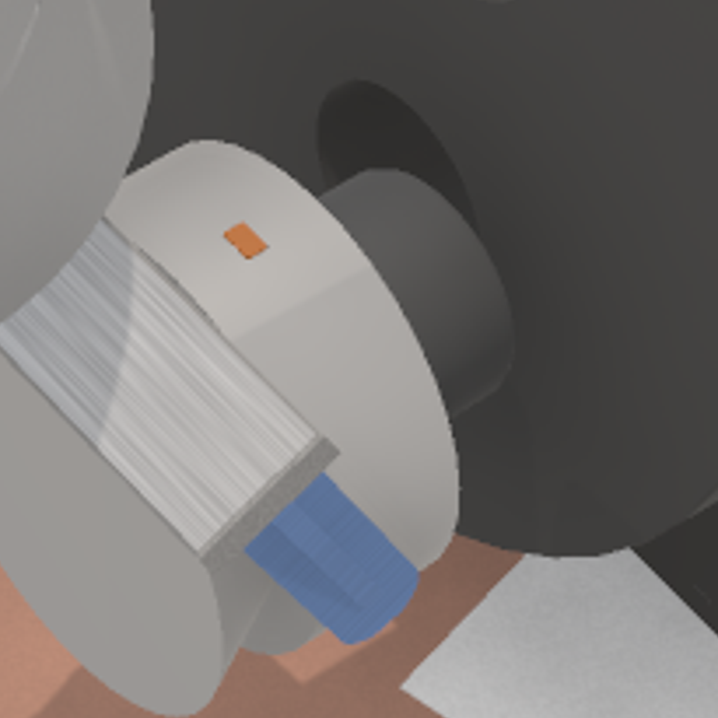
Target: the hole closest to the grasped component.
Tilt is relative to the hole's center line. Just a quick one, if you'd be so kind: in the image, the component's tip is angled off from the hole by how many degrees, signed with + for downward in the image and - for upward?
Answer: -2°
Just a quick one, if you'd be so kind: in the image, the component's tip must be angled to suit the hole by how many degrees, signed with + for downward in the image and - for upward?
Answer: +2°
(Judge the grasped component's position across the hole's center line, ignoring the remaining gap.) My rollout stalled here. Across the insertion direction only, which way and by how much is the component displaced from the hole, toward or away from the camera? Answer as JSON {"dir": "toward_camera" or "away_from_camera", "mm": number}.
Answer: {"dir": "toward_camera", "mm": 3.0}
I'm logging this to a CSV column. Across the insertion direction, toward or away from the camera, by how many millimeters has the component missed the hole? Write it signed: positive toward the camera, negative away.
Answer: 3.0
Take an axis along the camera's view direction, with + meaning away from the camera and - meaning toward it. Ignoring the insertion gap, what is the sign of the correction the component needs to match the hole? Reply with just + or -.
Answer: +
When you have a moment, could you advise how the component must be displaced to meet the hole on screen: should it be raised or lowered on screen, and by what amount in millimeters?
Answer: Raised, 10.7 mm
